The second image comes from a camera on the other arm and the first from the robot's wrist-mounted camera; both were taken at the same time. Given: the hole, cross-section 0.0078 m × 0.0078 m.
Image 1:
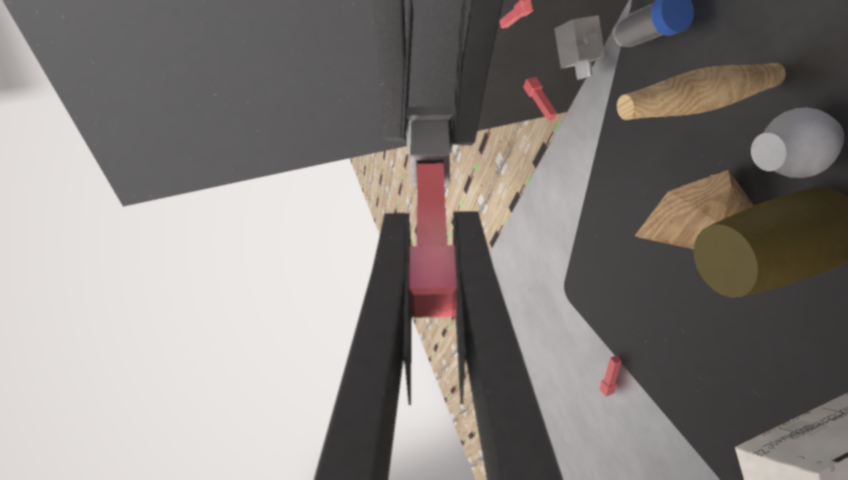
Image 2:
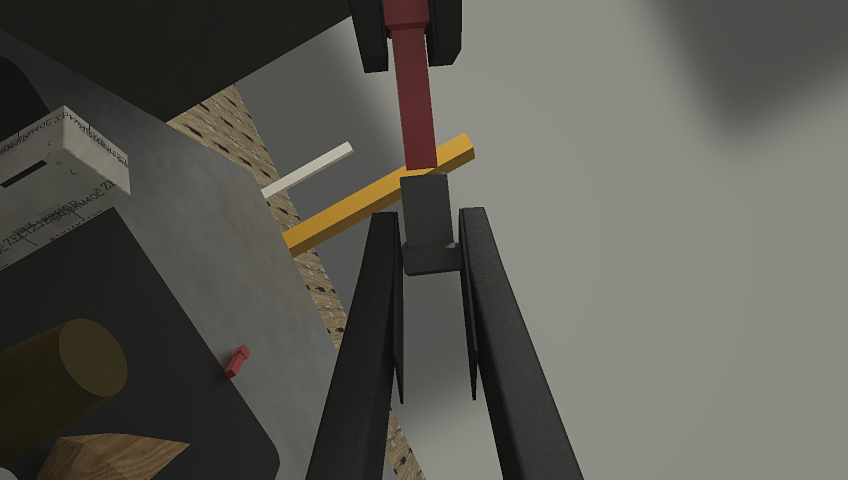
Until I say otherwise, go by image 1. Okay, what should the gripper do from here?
It's lined up and straight, so push it straight in.
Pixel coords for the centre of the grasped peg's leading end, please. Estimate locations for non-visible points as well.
(430, 174)
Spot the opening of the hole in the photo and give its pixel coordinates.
(430, 171)
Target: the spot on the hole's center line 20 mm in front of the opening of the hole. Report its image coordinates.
(431, 218)
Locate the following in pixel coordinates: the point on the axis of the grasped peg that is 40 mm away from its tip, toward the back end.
(432, 280)
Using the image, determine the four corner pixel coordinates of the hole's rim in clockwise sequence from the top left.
(416, 160), (443, 159), (443, 181), (417, 181)
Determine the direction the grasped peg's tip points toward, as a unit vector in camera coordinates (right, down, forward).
[-0.01, -0.71, 0.71]
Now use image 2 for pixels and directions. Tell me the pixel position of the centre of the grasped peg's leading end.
(421, 169)
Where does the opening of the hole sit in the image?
(422, 174)
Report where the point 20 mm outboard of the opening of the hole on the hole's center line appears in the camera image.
(413, 92)
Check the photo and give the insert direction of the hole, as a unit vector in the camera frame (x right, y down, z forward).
[0.11, 0.99, 0.12]
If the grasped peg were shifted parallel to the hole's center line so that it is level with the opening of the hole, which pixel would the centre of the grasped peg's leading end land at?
(422, 174)
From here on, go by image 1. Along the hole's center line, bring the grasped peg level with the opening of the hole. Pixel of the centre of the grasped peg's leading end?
(430, 171)
